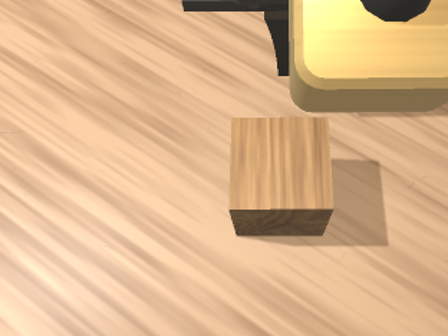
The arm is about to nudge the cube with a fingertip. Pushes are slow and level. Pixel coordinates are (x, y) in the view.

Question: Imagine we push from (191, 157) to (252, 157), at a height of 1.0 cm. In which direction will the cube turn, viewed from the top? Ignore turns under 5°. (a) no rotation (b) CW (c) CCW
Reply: b
